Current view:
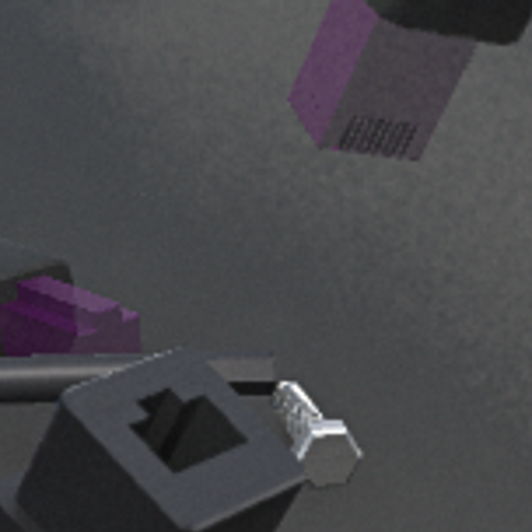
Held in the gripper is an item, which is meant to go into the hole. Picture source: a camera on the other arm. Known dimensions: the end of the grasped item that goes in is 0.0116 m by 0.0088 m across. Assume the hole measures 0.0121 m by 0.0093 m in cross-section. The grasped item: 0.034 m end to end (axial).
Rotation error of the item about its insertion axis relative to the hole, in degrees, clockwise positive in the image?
+22
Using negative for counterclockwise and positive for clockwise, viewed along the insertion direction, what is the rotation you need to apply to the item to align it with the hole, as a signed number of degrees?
-22°
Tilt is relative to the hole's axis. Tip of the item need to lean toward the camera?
No
